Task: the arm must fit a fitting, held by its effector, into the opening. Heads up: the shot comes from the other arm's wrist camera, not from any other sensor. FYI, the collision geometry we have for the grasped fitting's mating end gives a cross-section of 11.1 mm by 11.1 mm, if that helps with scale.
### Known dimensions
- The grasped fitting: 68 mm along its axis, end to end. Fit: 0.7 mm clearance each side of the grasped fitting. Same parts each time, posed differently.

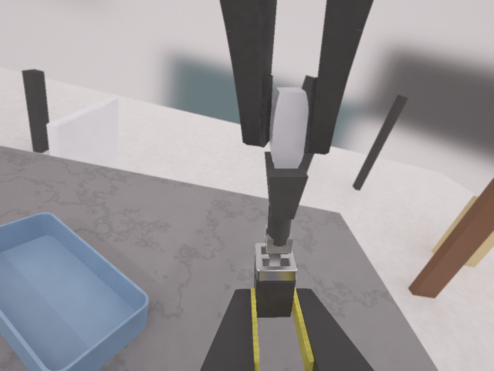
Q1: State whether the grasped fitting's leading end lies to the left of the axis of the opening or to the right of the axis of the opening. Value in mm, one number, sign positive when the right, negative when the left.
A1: 0.6
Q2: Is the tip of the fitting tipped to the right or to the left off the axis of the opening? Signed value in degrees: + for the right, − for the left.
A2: 0
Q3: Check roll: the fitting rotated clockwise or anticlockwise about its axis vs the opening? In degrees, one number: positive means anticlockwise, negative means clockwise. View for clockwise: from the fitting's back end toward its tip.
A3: 0
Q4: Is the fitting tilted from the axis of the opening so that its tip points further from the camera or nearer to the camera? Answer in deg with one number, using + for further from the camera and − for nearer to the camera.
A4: 0
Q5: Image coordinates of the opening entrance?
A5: [275, 255]

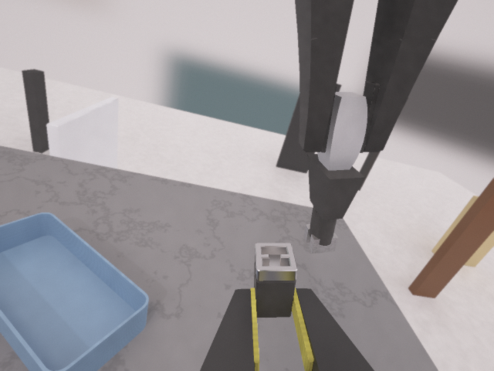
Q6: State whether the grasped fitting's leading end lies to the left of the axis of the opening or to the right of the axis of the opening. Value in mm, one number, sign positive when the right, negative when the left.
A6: 19.3
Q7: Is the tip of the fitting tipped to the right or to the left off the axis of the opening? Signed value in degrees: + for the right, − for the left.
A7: 0
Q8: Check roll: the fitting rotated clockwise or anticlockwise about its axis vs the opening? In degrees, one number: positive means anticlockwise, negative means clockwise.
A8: 7
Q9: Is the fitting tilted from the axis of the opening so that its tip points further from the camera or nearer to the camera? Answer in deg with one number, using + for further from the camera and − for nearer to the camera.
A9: 0
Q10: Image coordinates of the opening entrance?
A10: [275, 255]

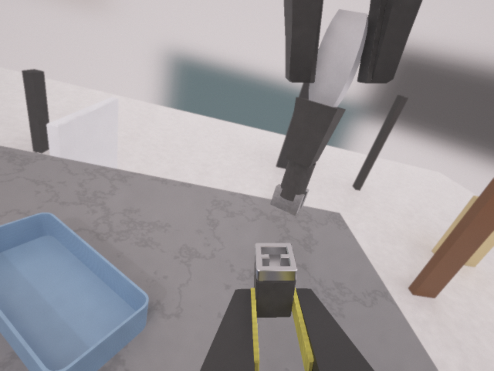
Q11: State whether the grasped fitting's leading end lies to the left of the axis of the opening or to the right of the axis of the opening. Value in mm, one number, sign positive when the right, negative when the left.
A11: 3.0
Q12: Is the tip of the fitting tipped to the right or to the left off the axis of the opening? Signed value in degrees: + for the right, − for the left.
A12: -13
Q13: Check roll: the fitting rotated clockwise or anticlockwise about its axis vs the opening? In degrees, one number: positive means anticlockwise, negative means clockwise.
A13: -29
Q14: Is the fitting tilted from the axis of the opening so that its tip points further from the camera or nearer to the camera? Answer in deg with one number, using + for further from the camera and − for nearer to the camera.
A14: -8
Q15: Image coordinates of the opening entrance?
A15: [275, 255]

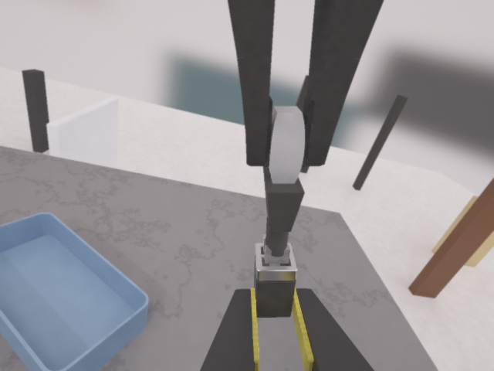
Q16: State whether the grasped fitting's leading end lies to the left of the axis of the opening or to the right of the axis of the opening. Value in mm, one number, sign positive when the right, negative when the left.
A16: 0.0
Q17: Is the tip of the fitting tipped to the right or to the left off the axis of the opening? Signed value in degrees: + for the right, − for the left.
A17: 0
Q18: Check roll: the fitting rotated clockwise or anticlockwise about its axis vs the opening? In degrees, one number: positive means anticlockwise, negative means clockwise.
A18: 0
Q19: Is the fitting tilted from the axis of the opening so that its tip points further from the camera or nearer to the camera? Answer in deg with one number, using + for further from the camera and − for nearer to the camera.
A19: 0
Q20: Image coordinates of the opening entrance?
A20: [275, 255]

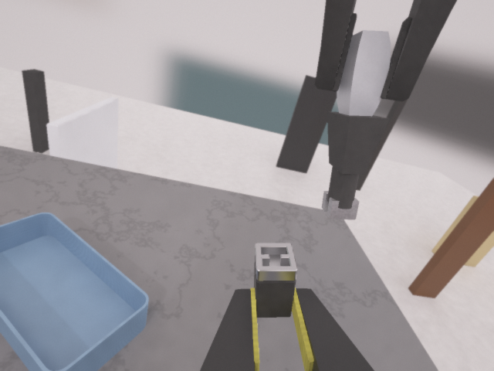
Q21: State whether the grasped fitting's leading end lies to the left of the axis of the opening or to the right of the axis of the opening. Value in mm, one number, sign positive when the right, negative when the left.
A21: 24.5
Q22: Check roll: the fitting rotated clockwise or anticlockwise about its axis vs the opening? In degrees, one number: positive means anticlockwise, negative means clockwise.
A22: 1
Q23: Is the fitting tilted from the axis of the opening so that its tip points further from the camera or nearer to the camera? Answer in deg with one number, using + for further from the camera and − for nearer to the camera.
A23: -9
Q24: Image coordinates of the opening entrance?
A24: [275, 255]

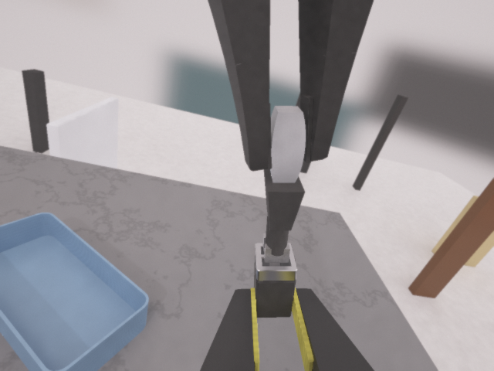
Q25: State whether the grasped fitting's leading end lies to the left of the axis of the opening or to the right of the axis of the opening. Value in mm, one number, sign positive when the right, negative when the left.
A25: -0.1
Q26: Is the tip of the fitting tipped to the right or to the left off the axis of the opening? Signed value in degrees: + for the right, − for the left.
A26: 0
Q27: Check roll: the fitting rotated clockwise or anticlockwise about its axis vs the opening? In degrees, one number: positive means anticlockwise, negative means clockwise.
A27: 0
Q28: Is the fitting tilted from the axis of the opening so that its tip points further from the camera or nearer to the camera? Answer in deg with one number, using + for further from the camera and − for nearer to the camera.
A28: 0
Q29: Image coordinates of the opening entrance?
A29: [275, 255]

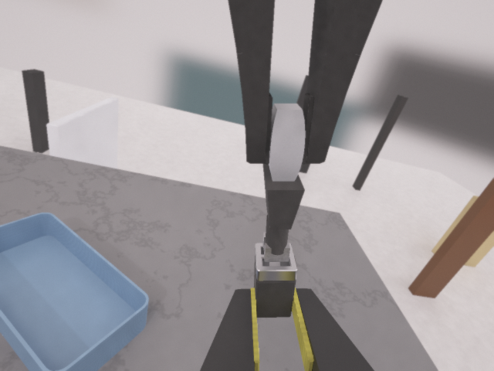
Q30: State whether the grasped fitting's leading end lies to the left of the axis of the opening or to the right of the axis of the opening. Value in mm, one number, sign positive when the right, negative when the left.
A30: -0.1
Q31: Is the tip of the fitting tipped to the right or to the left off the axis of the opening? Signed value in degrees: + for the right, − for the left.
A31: 0
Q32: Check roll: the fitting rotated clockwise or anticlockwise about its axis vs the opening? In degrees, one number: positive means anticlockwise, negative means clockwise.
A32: 0
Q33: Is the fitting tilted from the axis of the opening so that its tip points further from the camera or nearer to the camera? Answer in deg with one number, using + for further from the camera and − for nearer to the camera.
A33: 0
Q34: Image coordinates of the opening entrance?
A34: [275, 255]

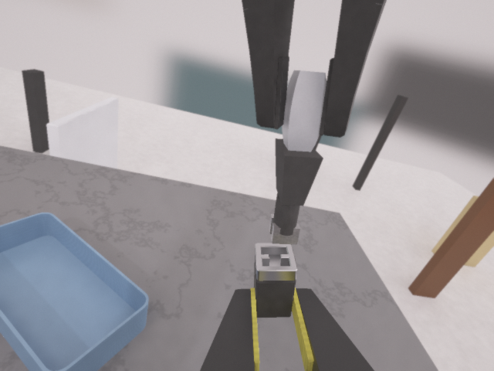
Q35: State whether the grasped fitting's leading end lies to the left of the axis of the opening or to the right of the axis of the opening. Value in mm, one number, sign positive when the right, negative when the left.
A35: 2.5
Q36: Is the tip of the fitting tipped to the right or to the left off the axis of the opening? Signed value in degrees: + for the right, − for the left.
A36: -3
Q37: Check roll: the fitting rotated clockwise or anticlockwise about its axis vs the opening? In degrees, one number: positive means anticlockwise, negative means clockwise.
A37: 1
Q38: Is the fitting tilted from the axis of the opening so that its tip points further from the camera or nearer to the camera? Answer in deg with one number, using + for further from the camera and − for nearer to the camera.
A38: -5
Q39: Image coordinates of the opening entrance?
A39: [275, 255]
